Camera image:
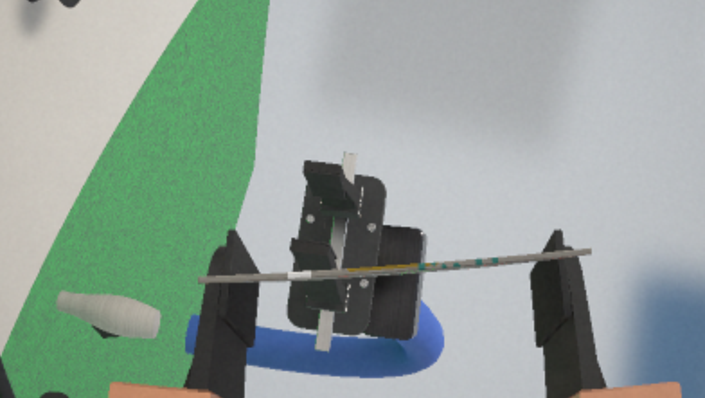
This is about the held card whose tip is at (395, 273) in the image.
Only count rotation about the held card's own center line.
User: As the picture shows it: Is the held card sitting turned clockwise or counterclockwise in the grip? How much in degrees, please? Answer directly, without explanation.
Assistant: counterclockwise, 4 degrees
